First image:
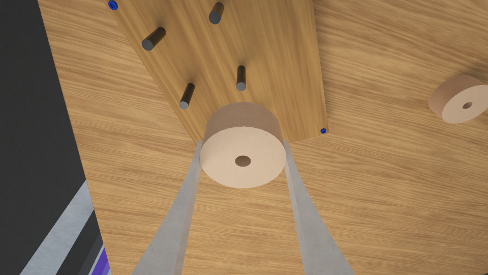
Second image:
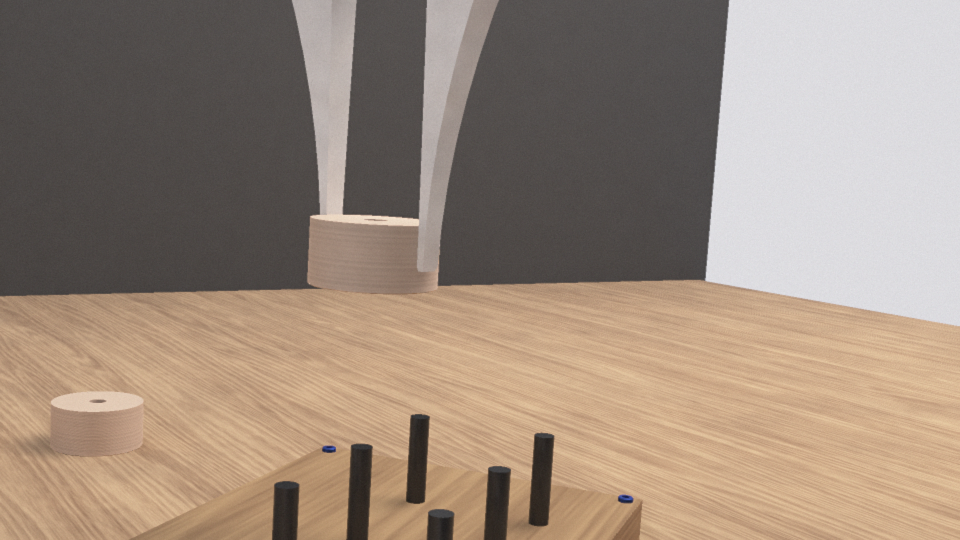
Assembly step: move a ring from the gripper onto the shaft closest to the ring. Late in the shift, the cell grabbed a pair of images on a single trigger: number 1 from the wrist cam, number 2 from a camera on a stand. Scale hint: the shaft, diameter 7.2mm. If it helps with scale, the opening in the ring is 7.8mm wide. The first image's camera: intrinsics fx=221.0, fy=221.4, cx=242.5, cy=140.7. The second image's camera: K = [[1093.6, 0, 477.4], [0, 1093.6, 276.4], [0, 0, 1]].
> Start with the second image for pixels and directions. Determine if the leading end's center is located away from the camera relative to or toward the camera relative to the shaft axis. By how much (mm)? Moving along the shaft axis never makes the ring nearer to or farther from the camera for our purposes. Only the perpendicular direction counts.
Away, 2.8 mm
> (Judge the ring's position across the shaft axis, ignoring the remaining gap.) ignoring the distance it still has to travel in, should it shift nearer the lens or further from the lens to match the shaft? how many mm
nearer the lens, 2.8 mm
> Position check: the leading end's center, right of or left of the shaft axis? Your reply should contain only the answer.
Right
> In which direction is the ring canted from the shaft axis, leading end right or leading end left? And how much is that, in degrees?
0°
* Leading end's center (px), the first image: (242, 134)
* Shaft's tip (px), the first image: (241, 86)
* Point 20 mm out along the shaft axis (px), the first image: (241, 100)
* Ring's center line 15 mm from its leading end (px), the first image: (242, 152)
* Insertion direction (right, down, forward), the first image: [0.00, -0.64, 0.76]
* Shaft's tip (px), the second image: (361, 446)
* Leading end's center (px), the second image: (372, 285)
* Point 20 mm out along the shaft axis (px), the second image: (364, 386)
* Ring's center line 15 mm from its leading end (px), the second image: (375, 239)
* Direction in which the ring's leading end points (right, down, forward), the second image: [-0.06, 0.99, 0.11]
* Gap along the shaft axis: 52.7 mm
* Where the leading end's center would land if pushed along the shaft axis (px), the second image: (364, 444)
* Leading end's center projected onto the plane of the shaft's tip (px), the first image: (242, 90)
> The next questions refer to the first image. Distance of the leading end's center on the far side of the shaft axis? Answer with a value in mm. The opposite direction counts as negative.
2.6
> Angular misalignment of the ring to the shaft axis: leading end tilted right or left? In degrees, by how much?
0°
